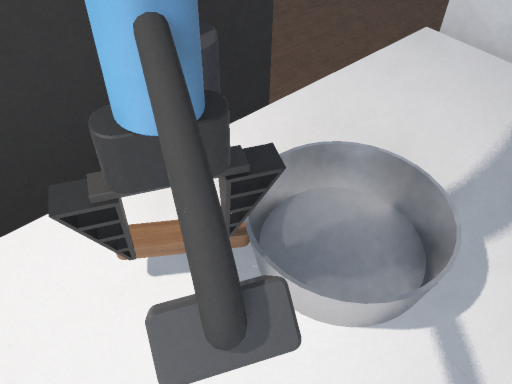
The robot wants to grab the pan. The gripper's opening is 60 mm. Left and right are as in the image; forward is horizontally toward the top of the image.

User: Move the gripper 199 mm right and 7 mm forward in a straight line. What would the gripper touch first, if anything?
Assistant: Nothing
